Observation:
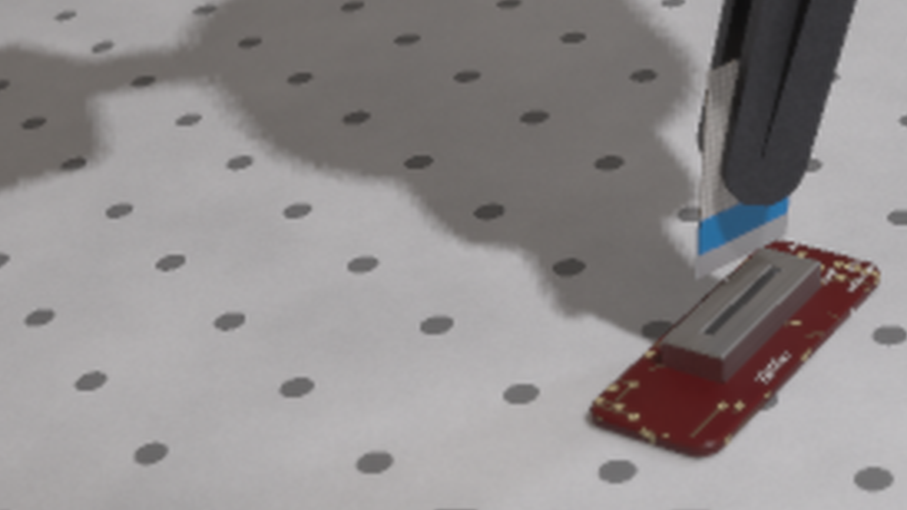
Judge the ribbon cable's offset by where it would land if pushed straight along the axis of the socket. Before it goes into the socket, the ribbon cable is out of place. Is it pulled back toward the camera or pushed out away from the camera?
Pushed out
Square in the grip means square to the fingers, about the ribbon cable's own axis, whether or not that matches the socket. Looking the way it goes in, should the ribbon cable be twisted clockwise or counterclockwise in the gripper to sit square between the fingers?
It should be twisted clockwise in the gripper.
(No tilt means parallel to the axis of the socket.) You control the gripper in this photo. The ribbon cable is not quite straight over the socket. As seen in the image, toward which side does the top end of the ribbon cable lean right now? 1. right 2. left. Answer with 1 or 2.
1
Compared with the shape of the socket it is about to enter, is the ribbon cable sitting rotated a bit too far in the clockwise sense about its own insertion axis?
Yes
